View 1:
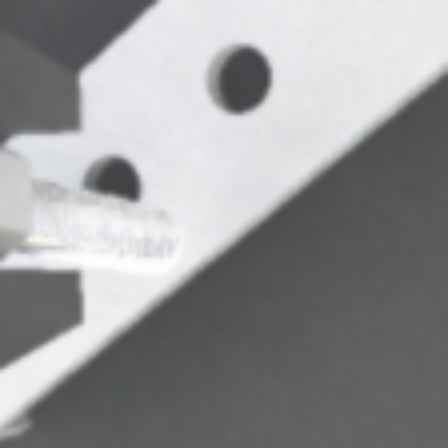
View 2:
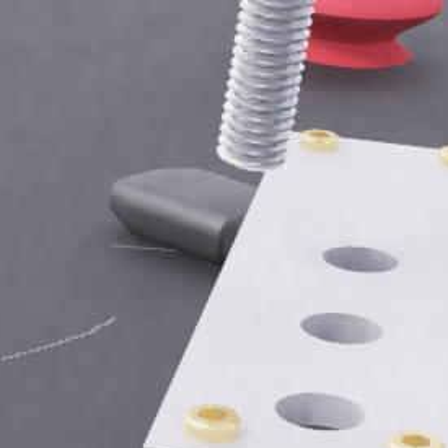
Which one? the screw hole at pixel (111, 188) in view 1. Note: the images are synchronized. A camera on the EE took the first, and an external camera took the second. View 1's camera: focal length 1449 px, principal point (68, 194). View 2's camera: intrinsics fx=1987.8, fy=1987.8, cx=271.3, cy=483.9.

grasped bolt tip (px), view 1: (154, 241)
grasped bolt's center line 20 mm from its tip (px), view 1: (65, 223)
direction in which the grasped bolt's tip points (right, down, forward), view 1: [0.52, 0.13, 0.85]
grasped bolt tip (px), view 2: (251, 158)
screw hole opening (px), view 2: (360, 259)
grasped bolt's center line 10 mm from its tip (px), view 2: (265, 72)
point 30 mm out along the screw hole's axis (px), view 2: (389, 1)
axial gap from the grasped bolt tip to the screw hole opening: 12.4 mm
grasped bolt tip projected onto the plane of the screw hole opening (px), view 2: (242, 263)
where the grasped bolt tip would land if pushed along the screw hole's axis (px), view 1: (201, 240)

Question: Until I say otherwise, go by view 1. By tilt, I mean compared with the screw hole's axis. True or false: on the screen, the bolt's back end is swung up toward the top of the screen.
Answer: True

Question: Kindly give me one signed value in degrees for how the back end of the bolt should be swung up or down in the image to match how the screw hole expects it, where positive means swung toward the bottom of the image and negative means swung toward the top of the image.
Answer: +6°

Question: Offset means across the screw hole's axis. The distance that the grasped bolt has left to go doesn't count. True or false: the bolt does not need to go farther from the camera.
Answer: False

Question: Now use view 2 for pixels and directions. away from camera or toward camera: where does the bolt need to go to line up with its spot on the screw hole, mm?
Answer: away from camera, 5.3 mm

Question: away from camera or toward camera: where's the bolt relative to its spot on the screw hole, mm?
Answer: toward camera, 5.3 mm

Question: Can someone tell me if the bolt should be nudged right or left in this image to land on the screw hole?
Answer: It should be nudged right.
